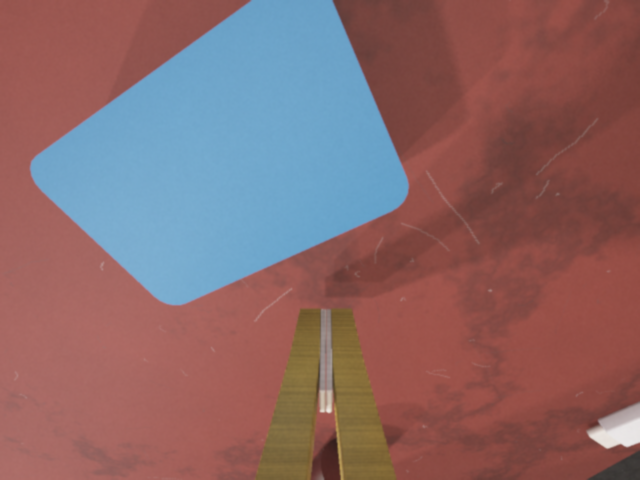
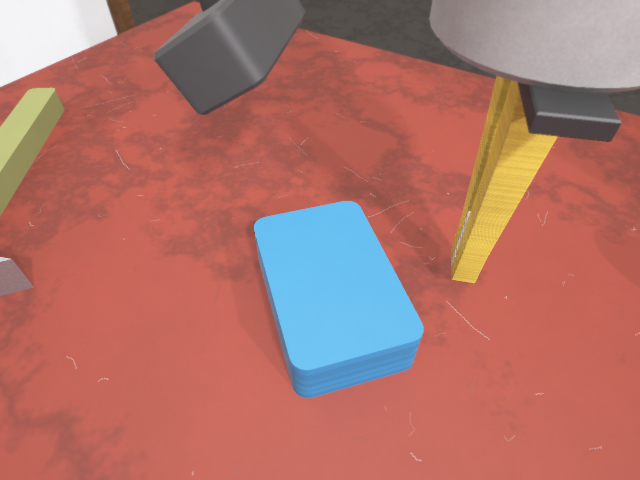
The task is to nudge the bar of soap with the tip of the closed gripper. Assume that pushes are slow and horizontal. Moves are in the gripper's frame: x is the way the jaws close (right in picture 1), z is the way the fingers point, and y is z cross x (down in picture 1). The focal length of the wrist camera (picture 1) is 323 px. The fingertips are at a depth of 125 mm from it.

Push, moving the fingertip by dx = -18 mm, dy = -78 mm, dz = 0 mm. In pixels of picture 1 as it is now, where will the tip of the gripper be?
(257, 103)

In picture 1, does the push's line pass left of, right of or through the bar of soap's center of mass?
Right of it

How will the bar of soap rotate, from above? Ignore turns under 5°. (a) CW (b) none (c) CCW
c
